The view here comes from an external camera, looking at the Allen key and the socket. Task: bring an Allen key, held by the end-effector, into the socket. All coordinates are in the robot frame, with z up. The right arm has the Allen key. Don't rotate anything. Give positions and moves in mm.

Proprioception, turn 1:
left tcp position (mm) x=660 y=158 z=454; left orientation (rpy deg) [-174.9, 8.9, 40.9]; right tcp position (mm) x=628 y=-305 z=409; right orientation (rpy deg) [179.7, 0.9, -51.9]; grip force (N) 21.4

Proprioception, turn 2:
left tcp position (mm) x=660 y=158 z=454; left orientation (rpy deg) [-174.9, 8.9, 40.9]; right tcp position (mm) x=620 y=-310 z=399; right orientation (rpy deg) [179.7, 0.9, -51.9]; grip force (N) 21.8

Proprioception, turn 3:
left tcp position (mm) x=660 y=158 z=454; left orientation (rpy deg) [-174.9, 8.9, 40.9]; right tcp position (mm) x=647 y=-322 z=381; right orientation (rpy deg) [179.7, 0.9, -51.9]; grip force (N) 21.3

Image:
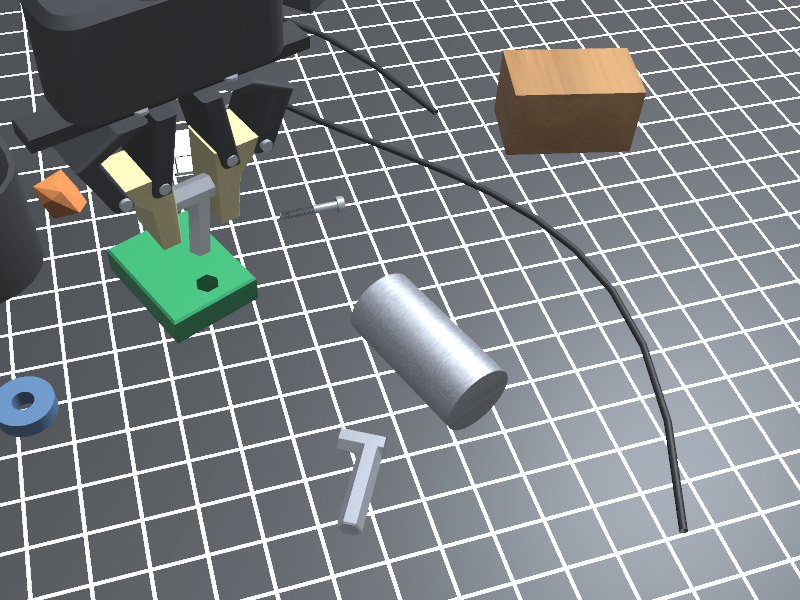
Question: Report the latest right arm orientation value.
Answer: [179.7, 0.9, -51.9]
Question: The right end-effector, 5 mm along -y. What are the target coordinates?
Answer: x=647 y=-327 z=381
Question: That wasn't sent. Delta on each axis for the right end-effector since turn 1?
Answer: x=19 y=-17 z=-28
